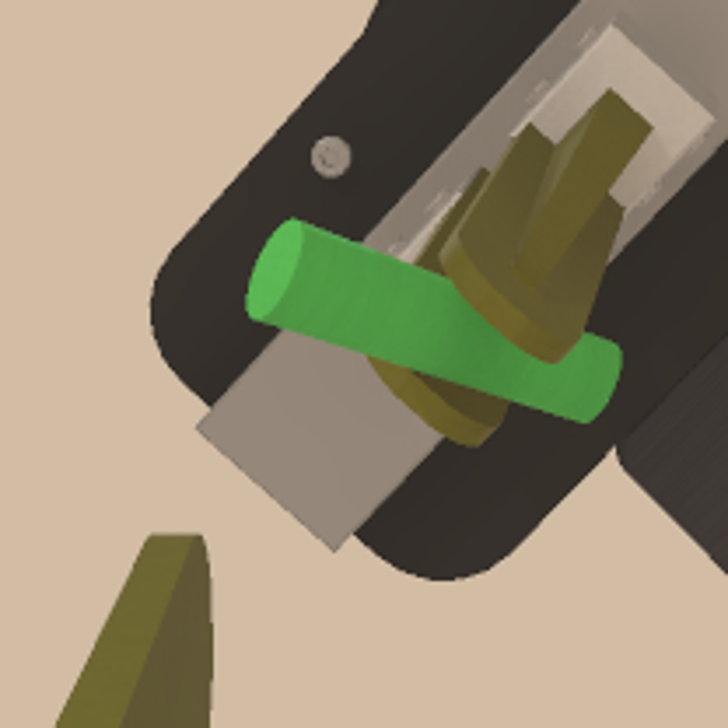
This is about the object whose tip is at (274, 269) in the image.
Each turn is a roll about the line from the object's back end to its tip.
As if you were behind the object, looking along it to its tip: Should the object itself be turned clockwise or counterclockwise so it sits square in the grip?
Counterclockwise
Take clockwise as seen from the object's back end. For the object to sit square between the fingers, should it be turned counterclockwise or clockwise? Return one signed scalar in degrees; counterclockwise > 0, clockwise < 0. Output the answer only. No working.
23
